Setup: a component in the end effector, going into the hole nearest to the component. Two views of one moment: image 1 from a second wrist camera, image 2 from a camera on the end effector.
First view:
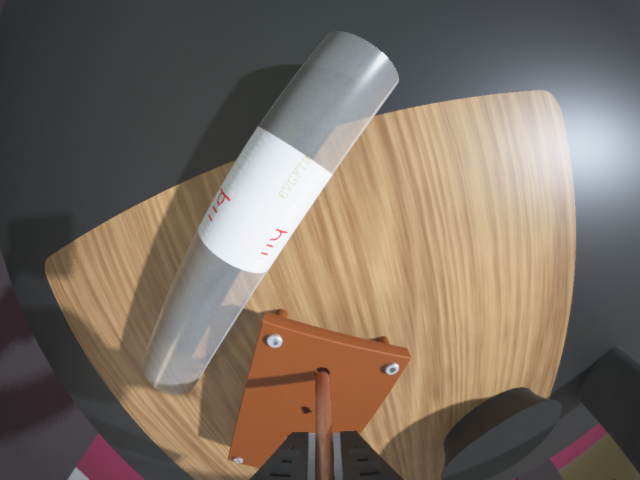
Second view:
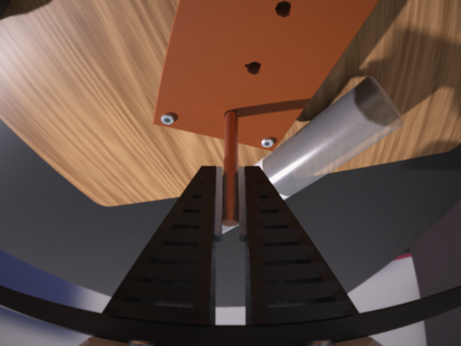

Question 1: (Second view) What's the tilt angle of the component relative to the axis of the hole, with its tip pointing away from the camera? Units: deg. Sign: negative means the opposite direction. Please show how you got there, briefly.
If it were straight, the component would be seen about 42° from end-on
It's seen about 42° from end-on
Its tail end leans 42 - 42 = 0°
Answer: 0
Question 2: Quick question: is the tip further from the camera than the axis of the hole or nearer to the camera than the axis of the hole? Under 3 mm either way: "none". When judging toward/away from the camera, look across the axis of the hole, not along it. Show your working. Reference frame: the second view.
The second view: tip at [231, 115], hole at [231, 115]
The first view: tip at [321, 376], hole at [321, 372]
Let g be the gap along the axis, d the offset away from the second view's camera, and s the offset to the right in the second view
s ≈ 0.0 mm
In the second view it looks 0.2 mm out along the axis: 0.67 g + 0.74 d = 0.2
In the first view it looks 1.3 mm out along the axis: 0.67 g - 0.74 d + 0.01 s = 1.3
Solving: g = 1.1 mm, d = -0.7 mm
Answer: none
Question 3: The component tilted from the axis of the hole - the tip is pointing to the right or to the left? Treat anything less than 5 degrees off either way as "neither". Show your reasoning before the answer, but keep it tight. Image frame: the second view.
Tip at [231, 115]
30 mm back along its center line: [230, 184]
If it were straight, that would be at [232, 184]
The difference has a component of 1.5 px to the left
At about 3.39 px/mm, that's 1.5 / 3.39 = 0.4 mm
Its tail end leans asin(0.4 / 30) = 1° that way, so its tip points to the right
Answer: neither
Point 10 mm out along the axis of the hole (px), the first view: [322, 393]
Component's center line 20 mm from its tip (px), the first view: [323, 421]
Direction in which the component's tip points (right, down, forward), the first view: [-0.02, -0.25, 0.97]
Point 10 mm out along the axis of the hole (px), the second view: [231, 134]
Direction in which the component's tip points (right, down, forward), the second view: [0.01, -0.81, 0.58]
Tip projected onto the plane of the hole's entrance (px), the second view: [231, 113]
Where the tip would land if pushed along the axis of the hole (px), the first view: [321, 374]
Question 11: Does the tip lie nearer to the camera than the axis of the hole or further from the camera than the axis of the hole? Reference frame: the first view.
Further
